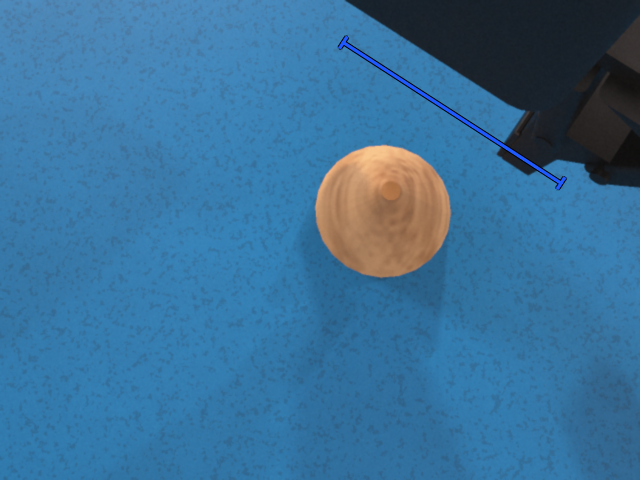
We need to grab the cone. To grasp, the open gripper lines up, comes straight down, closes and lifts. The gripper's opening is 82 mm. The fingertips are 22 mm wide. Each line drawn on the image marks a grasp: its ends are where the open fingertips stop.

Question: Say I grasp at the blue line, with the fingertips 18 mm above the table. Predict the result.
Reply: The fingers miss it, and close on air.
